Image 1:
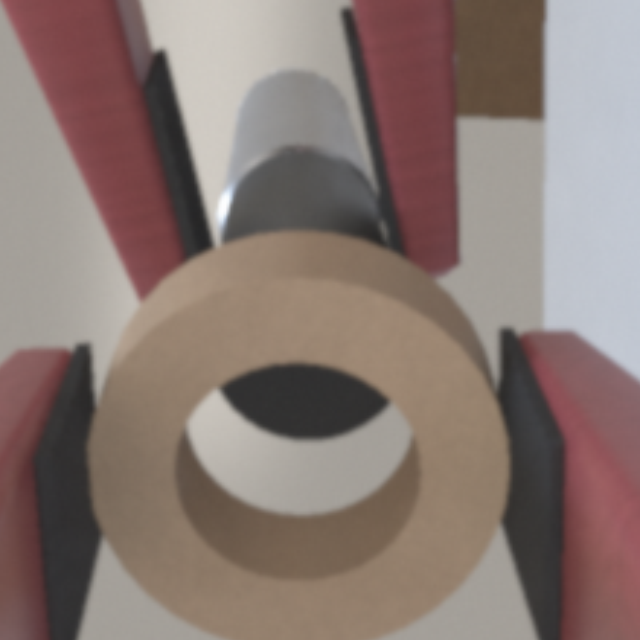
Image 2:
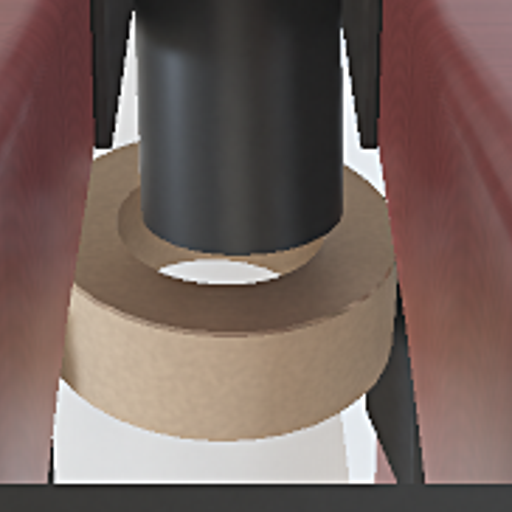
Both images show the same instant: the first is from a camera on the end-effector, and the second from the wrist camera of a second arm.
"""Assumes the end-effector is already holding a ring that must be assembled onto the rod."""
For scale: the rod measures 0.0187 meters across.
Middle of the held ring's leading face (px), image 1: x=300, y=414
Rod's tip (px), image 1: x=309, y=342
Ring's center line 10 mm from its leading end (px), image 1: x=298, y=467
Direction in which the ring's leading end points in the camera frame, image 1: [0.03, -0.40, 0.92]
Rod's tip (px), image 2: x=242, y=208
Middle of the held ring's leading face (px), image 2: x=221, y=221
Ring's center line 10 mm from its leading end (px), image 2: x=217, y=308
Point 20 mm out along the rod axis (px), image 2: x=246, y=403
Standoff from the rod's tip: 3.8 mm
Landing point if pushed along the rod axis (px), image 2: x=220, y=184
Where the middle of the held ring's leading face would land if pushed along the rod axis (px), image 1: x=299, y=401
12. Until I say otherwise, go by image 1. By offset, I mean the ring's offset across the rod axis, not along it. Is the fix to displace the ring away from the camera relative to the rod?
No
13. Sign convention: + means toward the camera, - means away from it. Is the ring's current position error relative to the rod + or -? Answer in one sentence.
The error is -.
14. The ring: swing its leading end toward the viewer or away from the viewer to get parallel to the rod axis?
Away
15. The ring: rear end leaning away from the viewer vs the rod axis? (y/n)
Yes
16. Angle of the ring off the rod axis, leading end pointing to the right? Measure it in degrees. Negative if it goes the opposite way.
2
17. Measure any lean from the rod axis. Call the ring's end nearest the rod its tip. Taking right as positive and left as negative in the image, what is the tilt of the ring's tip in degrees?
2°
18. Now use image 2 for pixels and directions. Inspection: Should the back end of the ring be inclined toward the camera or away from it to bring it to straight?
The back end should be inclined 8° toward the camera.
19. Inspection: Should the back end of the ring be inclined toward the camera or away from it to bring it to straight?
The back end should be inclined 8° toward the camera.
